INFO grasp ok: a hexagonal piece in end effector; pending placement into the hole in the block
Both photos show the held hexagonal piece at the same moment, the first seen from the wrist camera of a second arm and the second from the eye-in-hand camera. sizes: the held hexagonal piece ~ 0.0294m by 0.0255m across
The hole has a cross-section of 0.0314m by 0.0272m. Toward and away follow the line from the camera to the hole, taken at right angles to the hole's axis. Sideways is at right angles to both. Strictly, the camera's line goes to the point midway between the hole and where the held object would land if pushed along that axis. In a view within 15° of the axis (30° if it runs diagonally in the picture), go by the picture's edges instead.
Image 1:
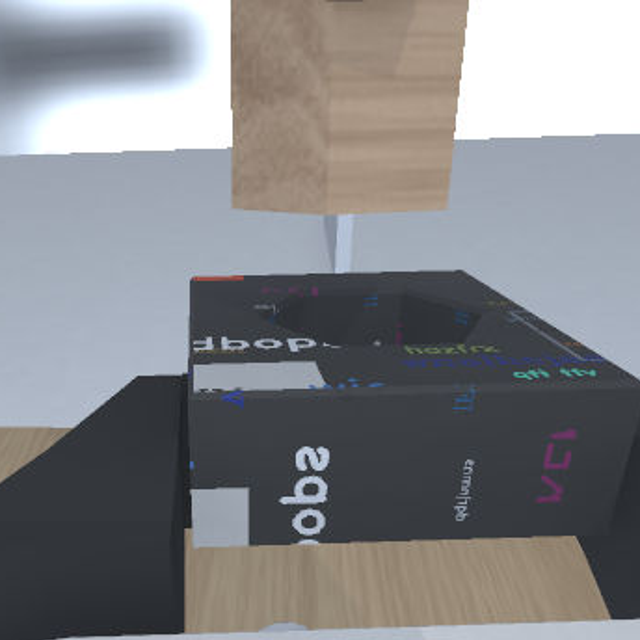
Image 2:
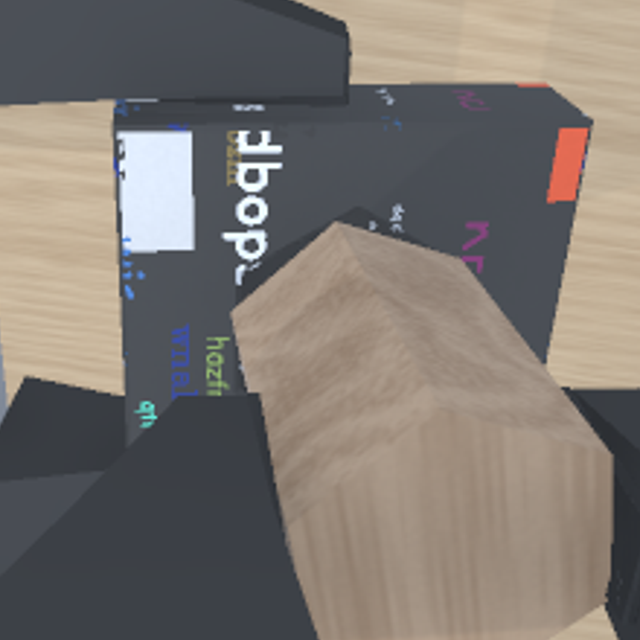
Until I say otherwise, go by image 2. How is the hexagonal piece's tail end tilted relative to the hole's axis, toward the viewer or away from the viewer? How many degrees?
Away, 1°
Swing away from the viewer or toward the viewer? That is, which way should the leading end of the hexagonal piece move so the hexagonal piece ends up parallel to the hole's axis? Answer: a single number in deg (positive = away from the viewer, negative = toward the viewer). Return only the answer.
+1
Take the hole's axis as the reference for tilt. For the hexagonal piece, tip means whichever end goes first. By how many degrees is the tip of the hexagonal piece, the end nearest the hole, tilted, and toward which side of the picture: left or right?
3° to the left
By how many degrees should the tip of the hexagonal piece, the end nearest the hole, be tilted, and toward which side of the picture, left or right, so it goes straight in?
3° to the right
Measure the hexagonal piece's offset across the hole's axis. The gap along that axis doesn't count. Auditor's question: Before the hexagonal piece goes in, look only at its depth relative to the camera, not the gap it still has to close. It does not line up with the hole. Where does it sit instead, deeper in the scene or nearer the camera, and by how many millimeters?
Nearer the camera, 6.0 mm
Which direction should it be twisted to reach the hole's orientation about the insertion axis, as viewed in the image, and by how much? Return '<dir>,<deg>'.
clockwise,12
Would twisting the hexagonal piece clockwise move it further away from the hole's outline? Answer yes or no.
No
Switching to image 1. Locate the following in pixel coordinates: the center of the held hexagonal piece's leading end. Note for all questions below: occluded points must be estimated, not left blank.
(342, 204)
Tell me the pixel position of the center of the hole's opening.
(372, 312)
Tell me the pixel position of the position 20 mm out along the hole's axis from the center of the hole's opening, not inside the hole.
(385, 159)
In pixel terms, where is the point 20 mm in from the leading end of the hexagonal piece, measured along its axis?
(351, 23)
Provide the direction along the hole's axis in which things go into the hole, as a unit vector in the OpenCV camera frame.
[0.02, 0.90, 0.44]
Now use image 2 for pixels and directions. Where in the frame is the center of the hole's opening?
(348, 334)
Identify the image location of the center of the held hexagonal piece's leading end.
(353, 345)
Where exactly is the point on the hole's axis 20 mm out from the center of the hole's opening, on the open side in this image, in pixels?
(375, 411)
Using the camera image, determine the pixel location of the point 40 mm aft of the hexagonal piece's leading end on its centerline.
(453, 560)
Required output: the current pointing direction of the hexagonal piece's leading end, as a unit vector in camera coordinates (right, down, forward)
[-0.09, -0.55, 0.83]
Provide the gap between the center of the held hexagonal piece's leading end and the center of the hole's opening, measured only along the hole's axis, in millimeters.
14.9 mm
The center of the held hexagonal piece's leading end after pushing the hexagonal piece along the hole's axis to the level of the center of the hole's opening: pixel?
(335, 292)
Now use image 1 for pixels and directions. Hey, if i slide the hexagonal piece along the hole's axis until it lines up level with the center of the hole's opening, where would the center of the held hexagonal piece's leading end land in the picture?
(335, 318)
